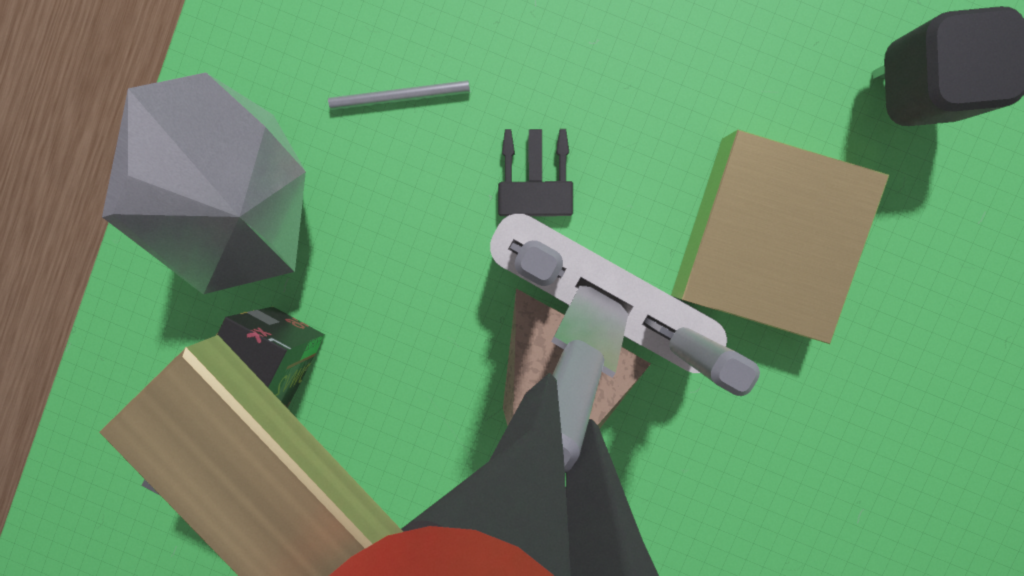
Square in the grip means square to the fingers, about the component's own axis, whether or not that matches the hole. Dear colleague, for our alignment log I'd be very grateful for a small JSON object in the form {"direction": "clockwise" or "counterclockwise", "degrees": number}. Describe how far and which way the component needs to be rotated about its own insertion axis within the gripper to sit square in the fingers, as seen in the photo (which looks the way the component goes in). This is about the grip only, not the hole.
{"direction": "clockwise", "degrees": 19}

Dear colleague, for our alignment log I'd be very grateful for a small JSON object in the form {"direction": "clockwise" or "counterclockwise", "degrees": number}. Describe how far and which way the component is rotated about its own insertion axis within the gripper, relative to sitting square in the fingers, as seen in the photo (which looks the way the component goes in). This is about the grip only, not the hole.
{"direction": "counterclockwise", "degrees": 19}

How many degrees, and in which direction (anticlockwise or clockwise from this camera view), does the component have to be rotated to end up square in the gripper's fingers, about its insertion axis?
19°, clockwise

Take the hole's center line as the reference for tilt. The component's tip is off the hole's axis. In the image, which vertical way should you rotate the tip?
Down

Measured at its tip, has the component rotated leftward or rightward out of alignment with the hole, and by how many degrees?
Rightward, 13°

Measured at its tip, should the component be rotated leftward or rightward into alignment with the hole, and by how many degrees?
Leftward, 13°
